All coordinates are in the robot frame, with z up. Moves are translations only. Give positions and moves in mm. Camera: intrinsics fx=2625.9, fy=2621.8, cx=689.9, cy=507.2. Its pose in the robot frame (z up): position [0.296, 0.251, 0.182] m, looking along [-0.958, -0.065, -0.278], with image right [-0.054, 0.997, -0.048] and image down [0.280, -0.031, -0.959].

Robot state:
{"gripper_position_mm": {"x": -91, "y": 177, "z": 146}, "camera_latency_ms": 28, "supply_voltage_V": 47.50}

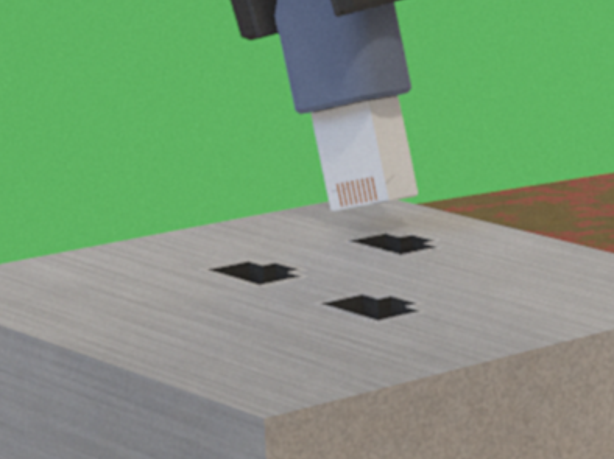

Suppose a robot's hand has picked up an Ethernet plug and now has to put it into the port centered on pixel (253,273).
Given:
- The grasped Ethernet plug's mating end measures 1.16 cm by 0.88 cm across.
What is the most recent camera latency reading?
28 ms

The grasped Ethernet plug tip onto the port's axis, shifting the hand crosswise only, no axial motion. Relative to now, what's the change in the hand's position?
{"x": 28, "y": -12, "z": -1}
